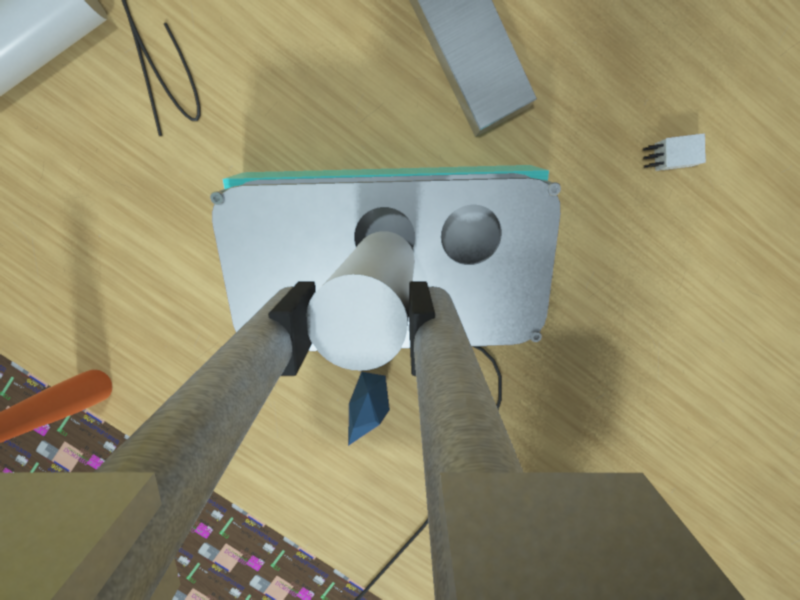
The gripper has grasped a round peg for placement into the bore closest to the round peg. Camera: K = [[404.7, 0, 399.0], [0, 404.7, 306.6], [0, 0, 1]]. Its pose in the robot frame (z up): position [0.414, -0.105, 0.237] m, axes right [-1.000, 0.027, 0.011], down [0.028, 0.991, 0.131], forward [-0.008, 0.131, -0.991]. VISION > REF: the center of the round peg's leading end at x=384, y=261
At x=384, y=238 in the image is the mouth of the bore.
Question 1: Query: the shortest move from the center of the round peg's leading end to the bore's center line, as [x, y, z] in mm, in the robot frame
[-0.2, -9.3, 2.6]
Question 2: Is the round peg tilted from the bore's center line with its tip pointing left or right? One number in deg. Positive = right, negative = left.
+5
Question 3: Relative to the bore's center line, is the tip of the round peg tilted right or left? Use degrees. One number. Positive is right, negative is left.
+5
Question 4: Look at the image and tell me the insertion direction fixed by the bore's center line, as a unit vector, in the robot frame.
[0.00, -0.27, -0.96]
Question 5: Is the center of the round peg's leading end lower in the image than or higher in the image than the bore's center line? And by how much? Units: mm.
Lower, 9.7 mm
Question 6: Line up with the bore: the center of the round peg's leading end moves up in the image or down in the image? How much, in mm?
Up, 9.7 mm
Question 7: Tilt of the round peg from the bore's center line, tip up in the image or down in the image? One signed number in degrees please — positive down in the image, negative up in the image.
+4
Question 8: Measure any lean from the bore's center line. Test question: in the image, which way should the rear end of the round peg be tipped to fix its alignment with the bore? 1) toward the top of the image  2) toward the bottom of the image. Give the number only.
2
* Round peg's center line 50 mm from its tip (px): x=371, y=290
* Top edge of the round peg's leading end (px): x=384, y=231
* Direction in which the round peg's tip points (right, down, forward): [0.06, -0.32, 0.95]
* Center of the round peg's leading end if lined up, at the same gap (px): x=384, y=242
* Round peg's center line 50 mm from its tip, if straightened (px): x=382, y=299
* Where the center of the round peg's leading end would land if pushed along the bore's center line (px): x=384, y=256
